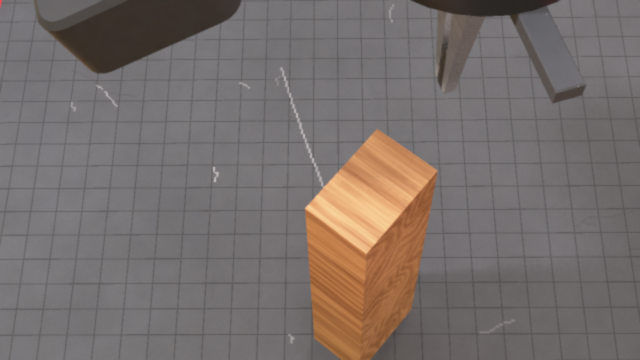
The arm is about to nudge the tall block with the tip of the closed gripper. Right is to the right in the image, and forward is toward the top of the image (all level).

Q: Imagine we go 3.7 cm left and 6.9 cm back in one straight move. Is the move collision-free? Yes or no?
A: No
